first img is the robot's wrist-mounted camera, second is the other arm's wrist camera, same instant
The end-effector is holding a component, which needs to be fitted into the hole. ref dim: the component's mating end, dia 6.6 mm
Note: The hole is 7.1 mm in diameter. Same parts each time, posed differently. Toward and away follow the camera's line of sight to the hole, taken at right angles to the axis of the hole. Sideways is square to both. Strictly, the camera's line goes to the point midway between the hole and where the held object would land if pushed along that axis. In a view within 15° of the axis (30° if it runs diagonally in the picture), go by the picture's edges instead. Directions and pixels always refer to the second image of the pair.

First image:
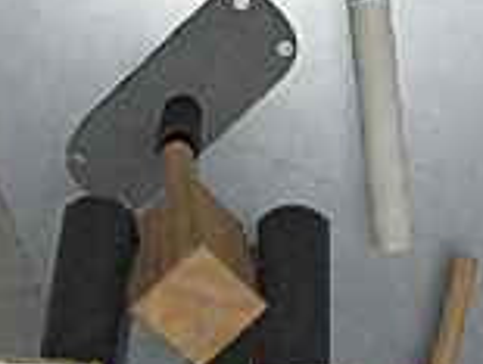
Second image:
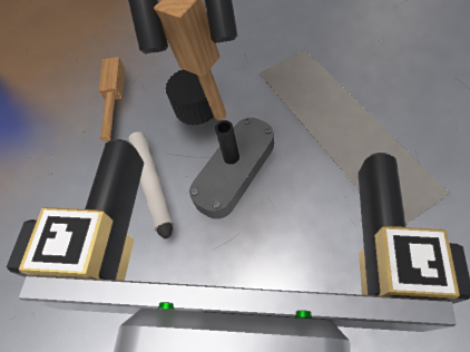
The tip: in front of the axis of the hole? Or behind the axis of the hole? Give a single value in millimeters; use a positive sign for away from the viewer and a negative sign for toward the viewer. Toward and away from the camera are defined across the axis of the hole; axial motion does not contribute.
-1
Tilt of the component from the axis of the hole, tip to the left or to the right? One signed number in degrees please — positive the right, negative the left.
4
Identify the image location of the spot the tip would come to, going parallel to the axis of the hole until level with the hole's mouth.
(224, 129)

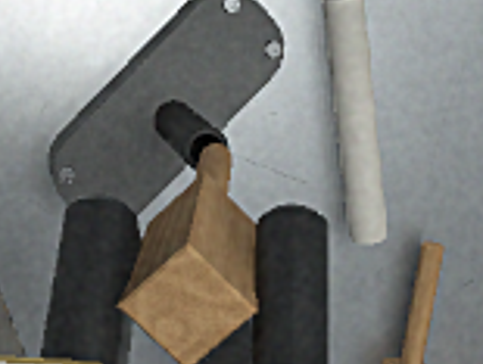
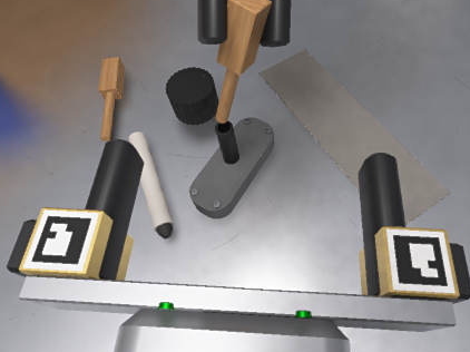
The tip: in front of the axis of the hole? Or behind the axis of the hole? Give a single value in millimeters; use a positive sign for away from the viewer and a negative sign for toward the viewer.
0
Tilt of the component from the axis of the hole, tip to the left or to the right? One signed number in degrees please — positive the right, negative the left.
-18
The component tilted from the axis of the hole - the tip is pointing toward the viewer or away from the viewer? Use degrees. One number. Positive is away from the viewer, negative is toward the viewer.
-2
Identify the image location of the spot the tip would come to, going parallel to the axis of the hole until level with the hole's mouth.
(223, 127)

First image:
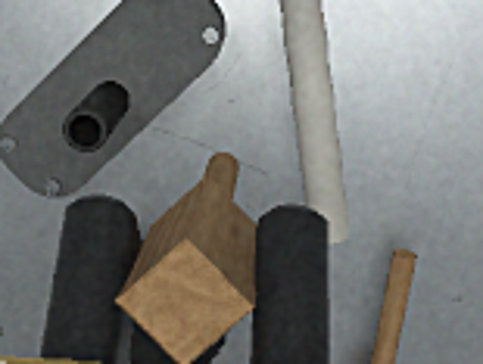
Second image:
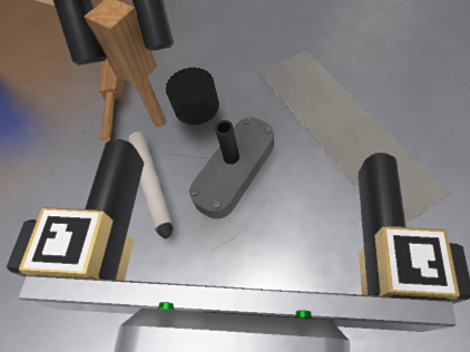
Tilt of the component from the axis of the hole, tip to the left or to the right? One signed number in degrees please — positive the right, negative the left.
-1
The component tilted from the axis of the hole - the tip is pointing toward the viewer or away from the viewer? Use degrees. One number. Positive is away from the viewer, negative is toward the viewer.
2
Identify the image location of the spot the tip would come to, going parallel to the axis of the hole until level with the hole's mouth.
(166, 135)

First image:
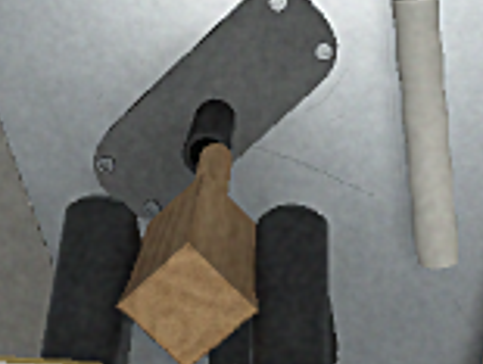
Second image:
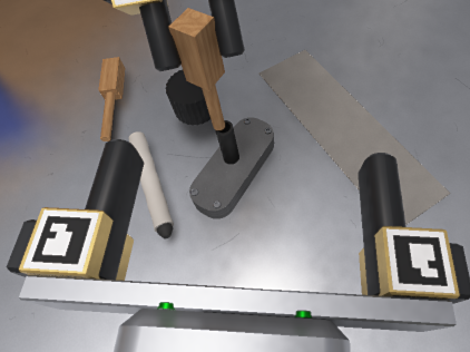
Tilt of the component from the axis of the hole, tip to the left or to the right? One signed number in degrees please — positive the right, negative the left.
0
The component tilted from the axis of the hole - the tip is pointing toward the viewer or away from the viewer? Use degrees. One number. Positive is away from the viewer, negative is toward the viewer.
0
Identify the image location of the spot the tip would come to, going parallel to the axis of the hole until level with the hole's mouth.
(219, 127)

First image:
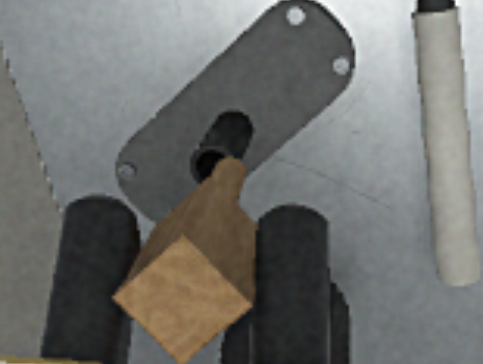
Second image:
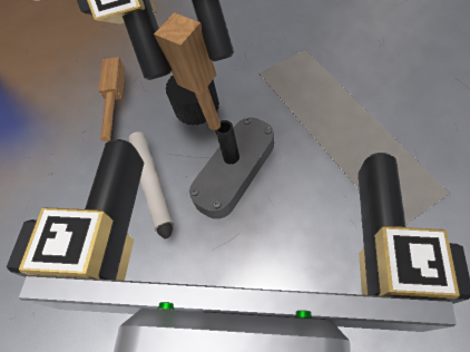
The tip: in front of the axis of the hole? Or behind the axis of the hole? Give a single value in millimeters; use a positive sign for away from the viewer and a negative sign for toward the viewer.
0
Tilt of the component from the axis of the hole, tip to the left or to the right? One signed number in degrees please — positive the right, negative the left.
3
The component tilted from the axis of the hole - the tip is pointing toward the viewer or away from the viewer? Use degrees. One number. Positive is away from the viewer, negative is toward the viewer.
3
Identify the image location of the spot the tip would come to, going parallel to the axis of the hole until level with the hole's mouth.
(216, 129)

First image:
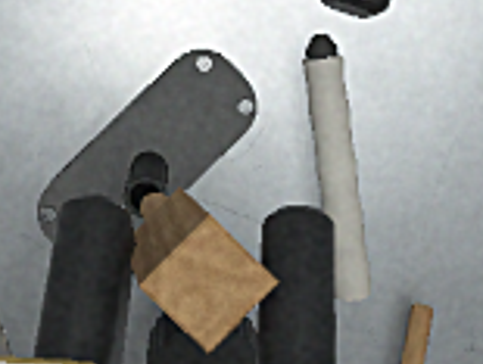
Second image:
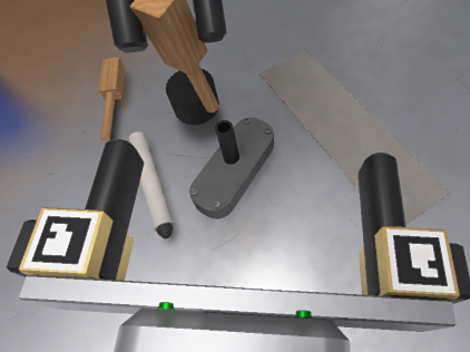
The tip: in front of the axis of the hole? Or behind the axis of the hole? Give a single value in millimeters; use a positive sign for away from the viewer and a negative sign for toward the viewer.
-3
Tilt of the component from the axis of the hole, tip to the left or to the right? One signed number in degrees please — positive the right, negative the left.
7
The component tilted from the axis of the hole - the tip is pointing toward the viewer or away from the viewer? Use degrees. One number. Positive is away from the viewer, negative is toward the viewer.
6
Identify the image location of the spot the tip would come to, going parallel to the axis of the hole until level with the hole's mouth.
(219, 133)
